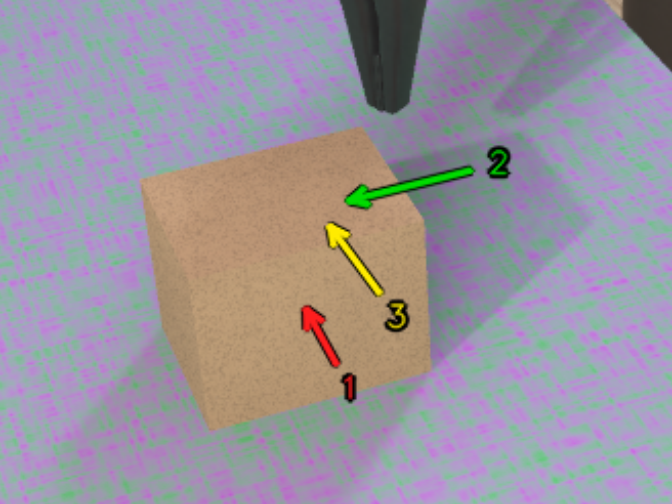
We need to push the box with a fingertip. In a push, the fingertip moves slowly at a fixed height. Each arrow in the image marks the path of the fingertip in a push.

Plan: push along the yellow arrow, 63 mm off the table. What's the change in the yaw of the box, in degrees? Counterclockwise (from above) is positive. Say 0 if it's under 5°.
26
